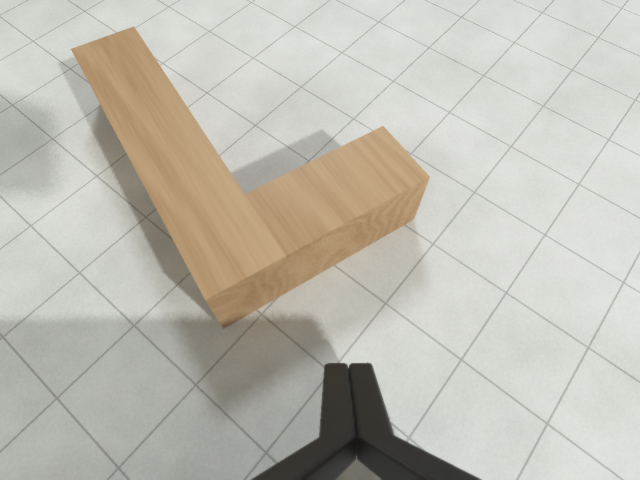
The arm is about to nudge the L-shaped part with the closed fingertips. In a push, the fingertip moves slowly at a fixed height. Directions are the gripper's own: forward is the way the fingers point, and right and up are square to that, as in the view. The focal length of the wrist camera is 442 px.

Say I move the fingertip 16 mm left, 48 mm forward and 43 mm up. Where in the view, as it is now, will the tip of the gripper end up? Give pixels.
(298, 203)

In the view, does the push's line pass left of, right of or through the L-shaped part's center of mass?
Right of it

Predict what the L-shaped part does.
It slides, and turns counterclockwise by about 10° (seen from above).

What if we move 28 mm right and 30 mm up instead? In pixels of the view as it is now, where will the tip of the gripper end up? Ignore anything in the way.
(445, 287)
